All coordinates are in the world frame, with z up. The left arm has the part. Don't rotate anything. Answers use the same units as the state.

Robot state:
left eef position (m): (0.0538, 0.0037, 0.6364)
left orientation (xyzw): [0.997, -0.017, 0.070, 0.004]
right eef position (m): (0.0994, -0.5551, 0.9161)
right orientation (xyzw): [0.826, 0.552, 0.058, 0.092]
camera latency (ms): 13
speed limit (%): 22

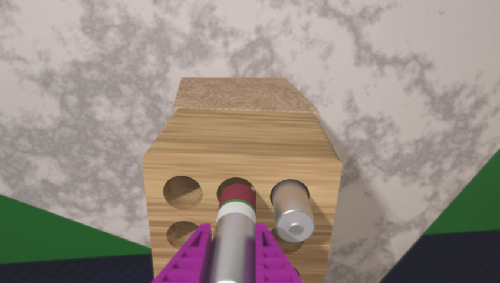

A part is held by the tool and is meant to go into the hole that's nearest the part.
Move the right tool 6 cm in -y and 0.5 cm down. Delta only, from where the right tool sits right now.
(0.0000, -0.0600, -0.0050)
